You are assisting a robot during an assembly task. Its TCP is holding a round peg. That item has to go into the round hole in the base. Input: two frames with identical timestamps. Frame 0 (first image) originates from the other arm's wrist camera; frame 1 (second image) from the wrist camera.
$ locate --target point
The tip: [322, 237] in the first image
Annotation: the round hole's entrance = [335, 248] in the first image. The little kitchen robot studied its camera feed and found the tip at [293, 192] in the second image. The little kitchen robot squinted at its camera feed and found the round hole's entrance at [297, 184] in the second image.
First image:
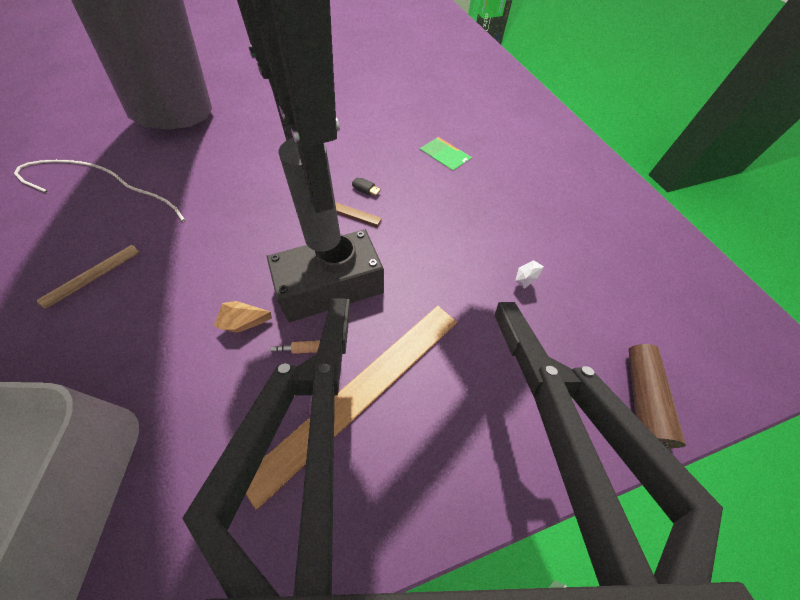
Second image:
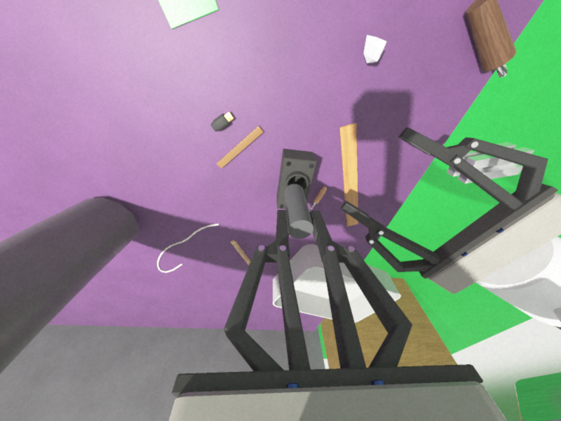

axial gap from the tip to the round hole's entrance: 0.0088 m
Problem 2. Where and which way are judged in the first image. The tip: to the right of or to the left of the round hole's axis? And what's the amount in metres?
left, 0.0060 m
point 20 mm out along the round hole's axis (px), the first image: [330, 226]
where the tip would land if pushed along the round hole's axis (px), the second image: [293, 188]
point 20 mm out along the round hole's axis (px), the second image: [299, 194]
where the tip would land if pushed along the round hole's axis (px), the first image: [325, 246]
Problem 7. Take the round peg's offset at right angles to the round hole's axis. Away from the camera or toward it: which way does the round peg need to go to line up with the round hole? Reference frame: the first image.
toward
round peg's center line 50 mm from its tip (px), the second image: [299, 221]
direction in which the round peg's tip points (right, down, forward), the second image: [-0.04, -0.61, 0.79]
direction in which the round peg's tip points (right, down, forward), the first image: [-0.02, 0.51, 0.86]
